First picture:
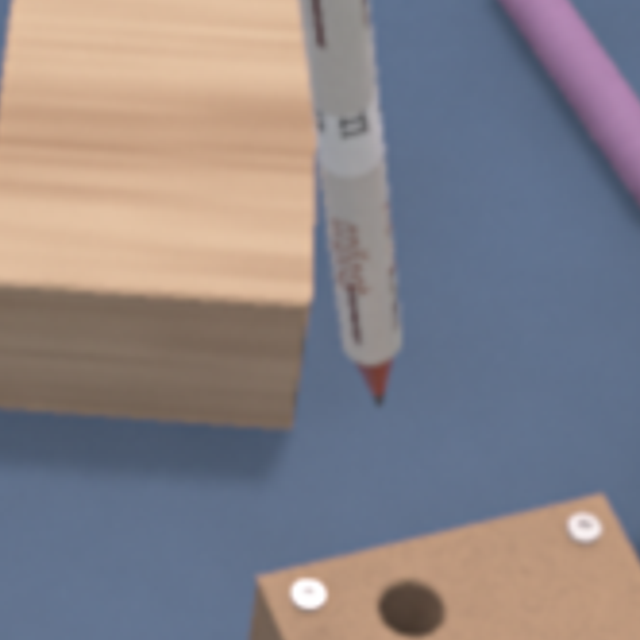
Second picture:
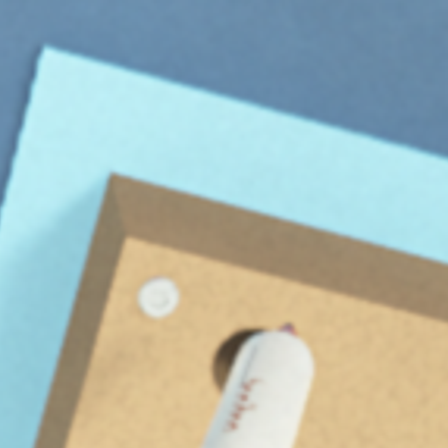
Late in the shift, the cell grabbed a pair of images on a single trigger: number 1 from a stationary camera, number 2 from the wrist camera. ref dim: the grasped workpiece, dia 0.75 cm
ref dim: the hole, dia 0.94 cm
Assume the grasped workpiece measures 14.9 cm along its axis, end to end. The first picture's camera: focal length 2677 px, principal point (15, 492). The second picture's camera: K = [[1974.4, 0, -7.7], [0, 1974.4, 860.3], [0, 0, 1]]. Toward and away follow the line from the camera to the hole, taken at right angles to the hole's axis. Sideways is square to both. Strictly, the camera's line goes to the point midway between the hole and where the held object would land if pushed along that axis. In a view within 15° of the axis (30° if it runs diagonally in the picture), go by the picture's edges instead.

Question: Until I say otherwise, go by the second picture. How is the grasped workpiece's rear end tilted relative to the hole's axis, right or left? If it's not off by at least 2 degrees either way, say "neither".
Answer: Left
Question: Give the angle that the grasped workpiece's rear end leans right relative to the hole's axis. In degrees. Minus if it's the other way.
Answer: -12
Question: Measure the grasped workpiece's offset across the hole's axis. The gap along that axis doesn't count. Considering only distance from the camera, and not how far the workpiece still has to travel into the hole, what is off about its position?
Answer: It is too close to the camera
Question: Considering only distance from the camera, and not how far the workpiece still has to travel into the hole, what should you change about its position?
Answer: Move it farther from the camera
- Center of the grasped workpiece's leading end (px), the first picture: (379, 404)
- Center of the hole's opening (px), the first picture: (412, 608)
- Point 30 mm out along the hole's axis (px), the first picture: (441, 473)
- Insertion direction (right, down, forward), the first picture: [-0.01, 0.61, 0.79]
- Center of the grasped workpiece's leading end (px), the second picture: (289, 326)
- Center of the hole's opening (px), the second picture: (251, 368)
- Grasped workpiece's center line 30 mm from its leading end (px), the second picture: (258, 416)
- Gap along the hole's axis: 30.4 mm
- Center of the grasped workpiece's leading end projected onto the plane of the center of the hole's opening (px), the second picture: (255, 255)
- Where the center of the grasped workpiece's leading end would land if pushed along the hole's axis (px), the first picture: (354, 542)
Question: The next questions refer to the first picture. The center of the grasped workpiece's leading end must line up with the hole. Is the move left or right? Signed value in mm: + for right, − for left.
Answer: 9.7
